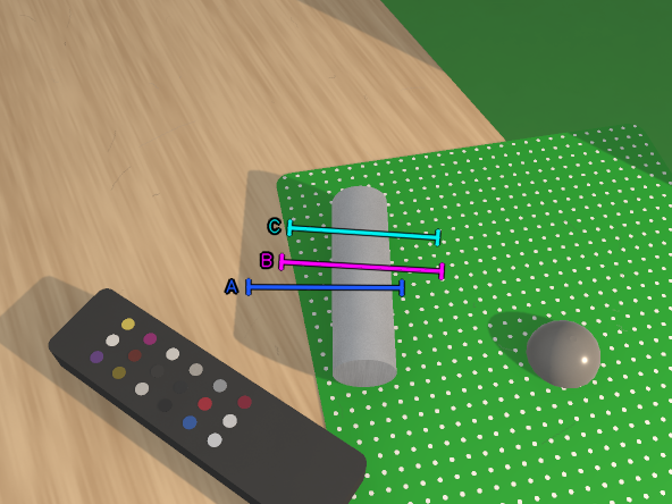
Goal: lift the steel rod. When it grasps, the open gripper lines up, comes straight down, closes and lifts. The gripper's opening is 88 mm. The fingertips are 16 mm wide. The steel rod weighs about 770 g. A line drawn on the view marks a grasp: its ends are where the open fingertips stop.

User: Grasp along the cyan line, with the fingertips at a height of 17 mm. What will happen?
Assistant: It swings in the fingers, since they grip too far from its center of mass.
